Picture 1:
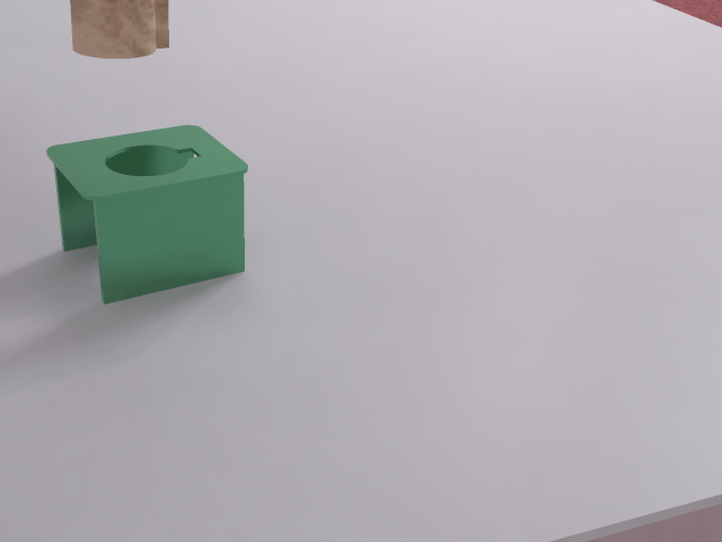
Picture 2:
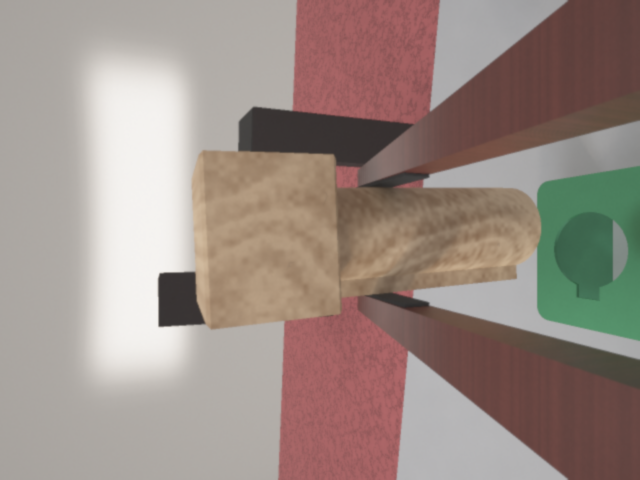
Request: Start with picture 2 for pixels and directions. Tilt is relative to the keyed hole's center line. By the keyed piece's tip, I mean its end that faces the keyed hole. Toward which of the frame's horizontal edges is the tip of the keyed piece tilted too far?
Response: Toward the top edge
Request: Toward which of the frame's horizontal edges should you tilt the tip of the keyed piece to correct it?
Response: Toward the bottom edge
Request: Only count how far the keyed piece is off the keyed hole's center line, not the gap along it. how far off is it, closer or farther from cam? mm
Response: closer, 1.8 mm
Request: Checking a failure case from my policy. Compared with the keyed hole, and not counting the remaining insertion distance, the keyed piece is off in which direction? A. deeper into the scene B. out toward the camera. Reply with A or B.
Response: B
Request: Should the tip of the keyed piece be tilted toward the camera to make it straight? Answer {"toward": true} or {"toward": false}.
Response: {"toward": true}
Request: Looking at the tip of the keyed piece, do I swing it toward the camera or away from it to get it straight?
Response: Toward
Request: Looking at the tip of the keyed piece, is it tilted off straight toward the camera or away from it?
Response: Away
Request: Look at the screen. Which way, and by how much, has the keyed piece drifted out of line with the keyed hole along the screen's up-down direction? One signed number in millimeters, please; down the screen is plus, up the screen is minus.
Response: -9.9 mm
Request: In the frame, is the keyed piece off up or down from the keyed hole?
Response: up
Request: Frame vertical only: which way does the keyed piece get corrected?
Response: Toward the bottom
